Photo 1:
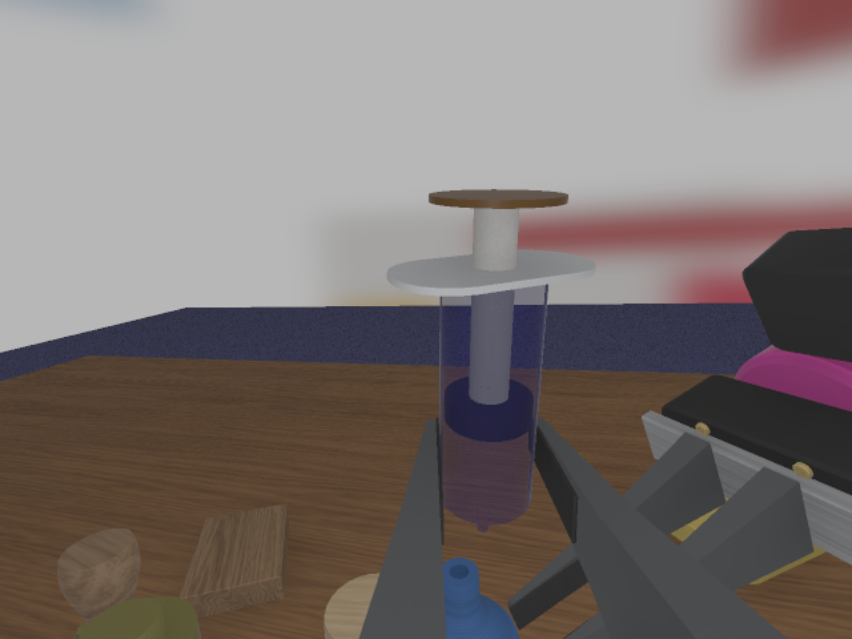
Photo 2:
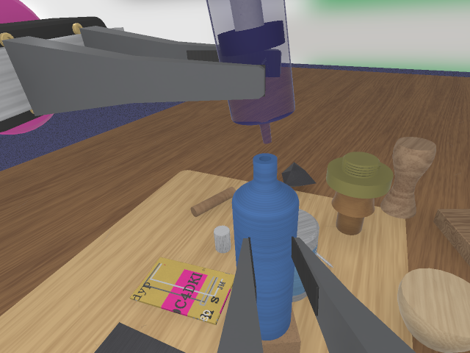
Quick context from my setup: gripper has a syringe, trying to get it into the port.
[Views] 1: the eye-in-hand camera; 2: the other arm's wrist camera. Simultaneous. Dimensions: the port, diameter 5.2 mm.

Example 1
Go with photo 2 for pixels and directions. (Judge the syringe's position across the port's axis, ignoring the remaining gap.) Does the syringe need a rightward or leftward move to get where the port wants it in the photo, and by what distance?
Leftward, 0.9 mm

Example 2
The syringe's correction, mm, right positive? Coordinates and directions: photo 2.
-0.9 mm

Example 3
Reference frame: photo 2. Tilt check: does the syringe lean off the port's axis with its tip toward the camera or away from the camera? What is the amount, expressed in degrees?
1° away

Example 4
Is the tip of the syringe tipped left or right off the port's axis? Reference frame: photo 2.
Right

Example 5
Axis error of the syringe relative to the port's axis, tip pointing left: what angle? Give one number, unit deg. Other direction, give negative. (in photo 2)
-8

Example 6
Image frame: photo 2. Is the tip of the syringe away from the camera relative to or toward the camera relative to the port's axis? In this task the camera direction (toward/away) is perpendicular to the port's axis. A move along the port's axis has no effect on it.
Toward

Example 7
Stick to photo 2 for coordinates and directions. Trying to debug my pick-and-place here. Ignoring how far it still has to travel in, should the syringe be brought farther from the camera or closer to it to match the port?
Farther
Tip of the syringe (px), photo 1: x=482, y=527
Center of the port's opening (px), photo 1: x=459, y=571
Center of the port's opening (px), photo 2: x=265, y=158
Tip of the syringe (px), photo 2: x=267, y=141
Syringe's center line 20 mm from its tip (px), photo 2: x=259, y=90
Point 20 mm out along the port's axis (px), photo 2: x=265, y=112
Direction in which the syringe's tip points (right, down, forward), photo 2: [0.20, 0.85, 0.50]
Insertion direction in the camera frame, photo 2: [0.05, 0.86, 0.50]
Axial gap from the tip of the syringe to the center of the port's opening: 10.8 mm
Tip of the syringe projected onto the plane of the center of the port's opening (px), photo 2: x=267, y=166
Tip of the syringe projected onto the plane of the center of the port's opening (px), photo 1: x=484, y=563
